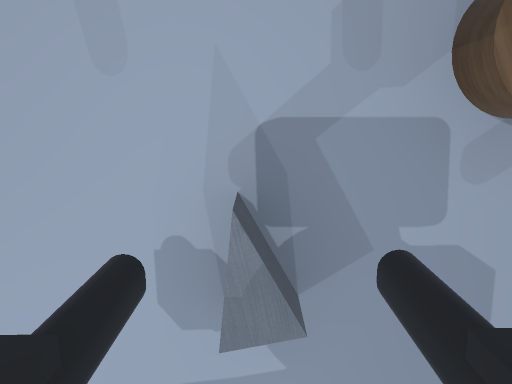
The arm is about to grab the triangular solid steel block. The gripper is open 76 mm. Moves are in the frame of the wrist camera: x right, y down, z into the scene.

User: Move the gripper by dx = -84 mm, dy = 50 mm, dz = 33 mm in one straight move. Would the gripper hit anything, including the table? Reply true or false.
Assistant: true
